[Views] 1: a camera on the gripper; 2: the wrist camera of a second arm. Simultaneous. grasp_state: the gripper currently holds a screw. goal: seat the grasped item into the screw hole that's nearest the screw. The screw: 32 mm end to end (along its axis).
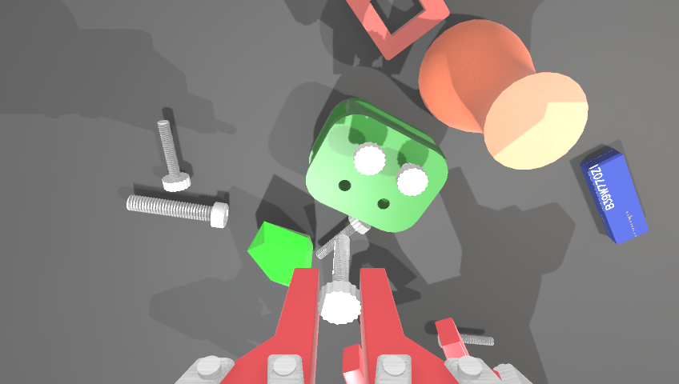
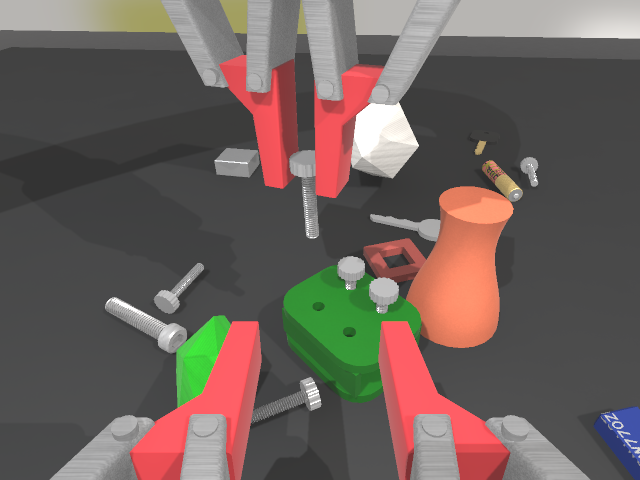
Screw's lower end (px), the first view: (342, 239)
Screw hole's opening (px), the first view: (344, 185)
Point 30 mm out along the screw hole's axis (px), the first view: (345, 224)
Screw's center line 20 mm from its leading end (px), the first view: (340, 279)
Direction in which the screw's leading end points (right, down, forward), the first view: [0.03, -0.48, 0.88]
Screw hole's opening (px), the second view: (318, 306)
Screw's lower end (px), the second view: (312, 235)
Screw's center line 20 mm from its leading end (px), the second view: (309, 188)
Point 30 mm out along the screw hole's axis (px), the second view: (316, 251)
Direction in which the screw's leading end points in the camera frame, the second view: [0.05, 0.81, 0.58]
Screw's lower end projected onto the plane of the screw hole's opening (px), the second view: (315, 306)
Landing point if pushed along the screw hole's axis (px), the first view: (341, 187)
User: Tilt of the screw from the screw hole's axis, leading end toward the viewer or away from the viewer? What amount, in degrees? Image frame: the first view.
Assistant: 0°
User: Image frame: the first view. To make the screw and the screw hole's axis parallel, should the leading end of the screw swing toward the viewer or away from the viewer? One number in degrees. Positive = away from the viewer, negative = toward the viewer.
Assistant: 0
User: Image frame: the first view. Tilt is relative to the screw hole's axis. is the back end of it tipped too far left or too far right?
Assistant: left
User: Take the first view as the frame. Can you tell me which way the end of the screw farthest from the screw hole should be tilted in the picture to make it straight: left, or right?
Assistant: Right
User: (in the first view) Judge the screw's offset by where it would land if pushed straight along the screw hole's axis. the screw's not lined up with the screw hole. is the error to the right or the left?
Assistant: to the left
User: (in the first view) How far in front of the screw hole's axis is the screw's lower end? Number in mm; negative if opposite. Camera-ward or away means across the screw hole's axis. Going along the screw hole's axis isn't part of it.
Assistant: -0.8
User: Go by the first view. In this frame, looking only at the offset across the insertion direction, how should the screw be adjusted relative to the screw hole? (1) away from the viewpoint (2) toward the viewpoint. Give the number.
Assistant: 2
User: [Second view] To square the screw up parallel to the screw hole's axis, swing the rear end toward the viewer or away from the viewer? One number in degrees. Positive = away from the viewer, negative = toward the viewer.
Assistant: -1
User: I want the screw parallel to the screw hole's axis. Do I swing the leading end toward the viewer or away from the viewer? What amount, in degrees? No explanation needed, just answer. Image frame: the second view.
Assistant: Away, 1°
